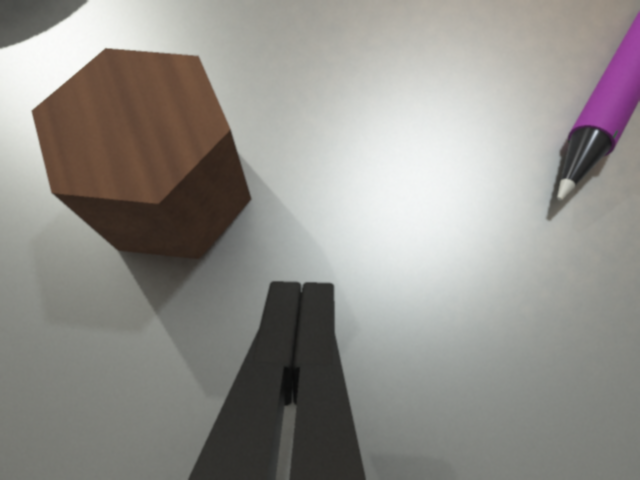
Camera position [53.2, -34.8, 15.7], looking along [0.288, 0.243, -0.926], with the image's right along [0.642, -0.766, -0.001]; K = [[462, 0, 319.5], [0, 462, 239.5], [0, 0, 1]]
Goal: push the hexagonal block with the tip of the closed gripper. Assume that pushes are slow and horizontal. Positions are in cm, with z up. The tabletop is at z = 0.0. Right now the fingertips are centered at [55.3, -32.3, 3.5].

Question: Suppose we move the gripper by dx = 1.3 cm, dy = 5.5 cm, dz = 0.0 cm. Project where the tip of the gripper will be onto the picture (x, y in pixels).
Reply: [194, 155]

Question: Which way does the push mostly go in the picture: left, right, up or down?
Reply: up

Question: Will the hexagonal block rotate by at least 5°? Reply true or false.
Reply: true

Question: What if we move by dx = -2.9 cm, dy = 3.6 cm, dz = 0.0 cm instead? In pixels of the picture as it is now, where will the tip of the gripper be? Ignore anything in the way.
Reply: [132, 296]
